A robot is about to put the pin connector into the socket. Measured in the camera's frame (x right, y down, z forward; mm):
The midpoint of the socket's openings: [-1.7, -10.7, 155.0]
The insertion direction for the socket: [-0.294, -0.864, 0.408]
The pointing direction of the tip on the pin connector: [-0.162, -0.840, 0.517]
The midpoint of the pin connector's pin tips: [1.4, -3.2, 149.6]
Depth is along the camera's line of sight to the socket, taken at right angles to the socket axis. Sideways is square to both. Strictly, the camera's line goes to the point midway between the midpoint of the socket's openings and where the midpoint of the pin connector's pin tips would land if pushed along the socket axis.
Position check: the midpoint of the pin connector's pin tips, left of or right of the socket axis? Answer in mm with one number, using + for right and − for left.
0.6

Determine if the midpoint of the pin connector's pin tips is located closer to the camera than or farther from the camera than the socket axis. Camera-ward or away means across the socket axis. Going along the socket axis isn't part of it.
Closer

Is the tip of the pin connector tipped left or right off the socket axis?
Right

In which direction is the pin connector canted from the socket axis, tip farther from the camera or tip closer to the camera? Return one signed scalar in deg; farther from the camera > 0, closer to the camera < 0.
7
